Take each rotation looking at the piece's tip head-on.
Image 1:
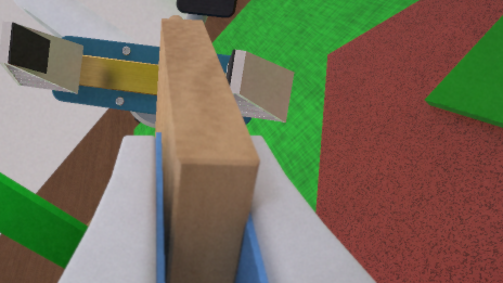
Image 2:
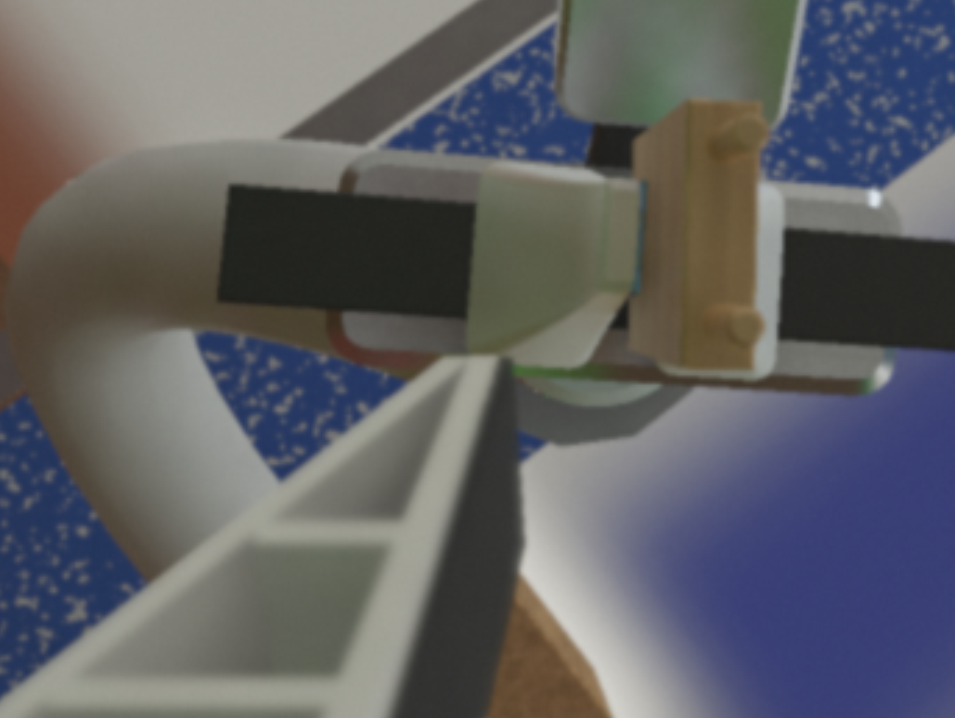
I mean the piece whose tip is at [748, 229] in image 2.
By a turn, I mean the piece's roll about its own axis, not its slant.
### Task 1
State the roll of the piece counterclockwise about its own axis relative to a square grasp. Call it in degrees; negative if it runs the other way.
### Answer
3
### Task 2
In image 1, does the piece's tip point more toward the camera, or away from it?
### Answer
away
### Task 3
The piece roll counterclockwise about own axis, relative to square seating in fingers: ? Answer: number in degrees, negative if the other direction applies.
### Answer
3
